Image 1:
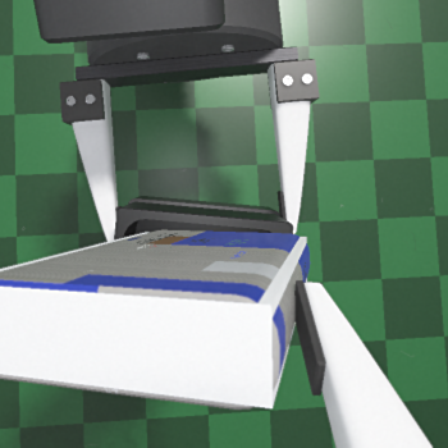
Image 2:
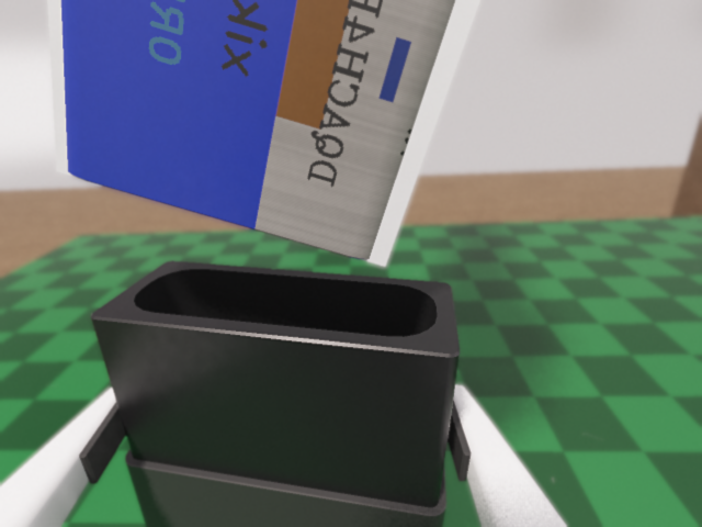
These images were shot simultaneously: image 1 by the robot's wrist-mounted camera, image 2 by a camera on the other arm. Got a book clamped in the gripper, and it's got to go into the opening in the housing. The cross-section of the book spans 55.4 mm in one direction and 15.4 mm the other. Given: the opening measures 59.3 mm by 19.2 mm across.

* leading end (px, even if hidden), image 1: (224, 255)
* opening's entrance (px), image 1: (202, 250)
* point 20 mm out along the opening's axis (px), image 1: (202, 260)
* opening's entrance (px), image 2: (283, 297)
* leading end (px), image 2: (234, 206)
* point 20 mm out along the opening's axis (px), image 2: (276, 198)
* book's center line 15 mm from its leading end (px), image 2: (247, 119)
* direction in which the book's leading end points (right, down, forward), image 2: [-0.27, 0.86, 0.44]
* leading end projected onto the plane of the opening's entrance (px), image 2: (245, 299)
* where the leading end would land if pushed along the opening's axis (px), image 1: (221, 246)

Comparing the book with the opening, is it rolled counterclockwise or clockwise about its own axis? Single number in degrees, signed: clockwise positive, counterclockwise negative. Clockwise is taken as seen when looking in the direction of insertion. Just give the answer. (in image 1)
-5

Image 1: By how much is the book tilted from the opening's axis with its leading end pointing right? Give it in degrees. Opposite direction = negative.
15

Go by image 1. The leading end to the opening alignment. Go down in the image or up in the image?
down

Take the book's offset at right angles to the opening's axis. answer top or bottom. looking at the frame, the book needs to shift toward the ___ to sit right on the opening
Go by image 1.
bottom

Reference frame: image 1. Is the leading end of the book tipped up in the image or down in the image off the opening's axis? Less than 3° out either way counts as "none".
none
